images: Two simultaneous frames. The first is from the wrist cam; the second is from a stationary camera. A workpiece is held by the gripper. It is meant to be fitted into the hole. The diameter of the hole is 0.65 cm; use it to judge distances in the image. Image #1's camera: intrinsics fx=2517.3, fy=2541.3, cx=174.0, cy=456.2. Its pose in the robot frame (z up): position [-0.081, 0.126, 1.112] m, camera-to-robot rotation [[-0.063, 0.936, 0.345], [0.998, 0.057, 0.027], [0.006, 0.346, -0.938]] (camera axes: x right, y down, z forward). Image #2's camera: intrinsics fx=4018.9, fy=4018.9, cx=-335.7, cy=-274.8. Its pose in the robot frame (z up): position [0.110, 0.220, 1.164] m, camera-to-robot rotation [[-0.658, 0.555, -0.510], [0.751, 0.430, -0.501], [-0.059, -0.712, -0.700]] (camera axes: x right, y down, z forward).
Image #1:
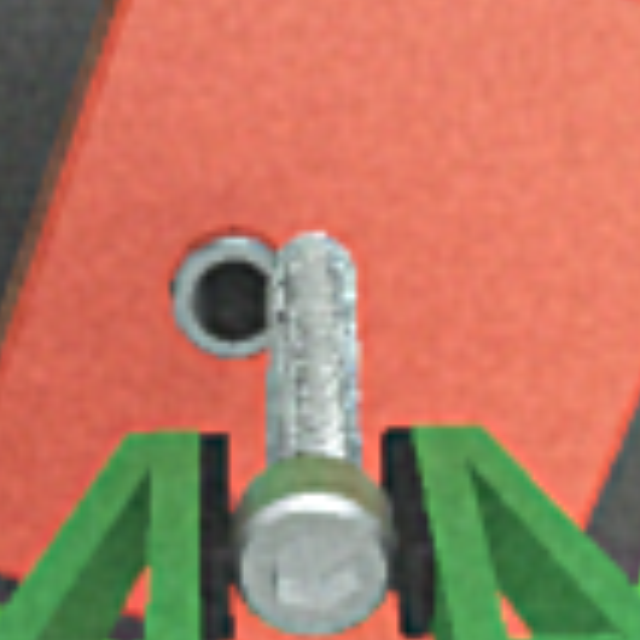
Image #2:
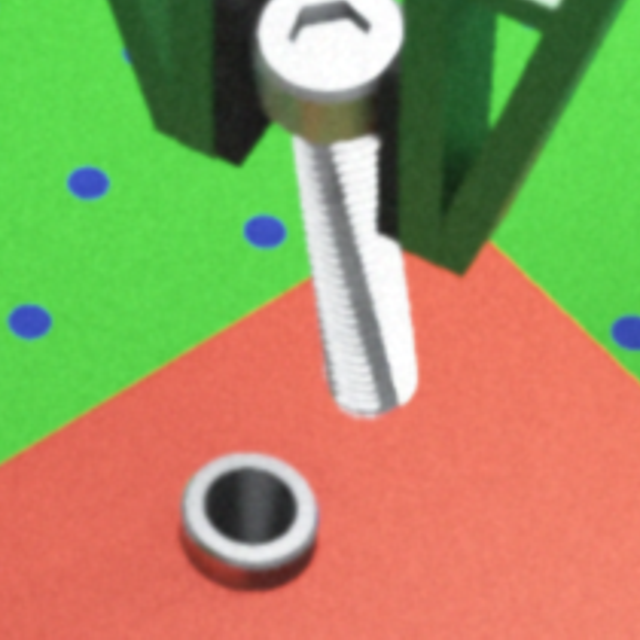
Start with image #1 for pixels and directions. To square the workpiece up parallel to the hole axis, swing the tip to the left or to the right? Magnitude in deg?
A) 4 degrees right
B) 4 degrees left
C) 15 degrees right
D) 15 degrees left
B
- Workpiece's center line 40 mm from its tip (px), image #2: (329, 32)
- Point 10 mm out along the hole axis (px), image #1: (238, 342)
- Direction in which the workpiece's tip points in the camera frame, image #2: [0.19, 0.64, 0.75]
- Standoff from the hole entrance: 12 mm
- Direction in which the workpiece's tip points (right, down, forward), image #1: [0.05, -0.48, 0.88]
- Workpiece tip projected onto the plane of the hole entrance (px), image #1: (303, 225)
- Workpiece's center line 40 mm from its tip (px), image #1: (313, 572)
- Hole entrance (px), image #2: (250, 506)
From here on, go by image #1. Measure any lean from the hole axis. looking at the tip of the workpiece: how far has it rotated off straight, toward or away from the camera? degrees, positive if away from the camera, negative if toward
-8°
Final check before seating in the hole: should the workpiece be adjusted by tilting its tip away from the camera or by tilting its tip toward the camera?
It should be adjusted by tilting its tip 8° away from the camera.
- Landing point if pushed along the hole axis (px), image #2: (359, 484)
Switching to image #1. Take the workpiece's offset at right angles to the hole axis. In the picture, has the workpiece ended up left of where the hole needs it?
No
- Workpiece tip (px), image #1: (312, 270)
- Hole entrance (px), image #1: (234, 301)
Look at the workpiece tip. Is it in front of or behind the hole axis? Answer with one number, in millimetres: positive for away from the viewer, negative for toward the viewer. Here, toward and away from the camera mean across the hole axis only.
-5
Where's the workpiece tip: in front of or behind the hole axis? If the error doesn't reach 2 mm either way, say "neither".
In front
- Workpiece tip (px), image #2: (370, 381)
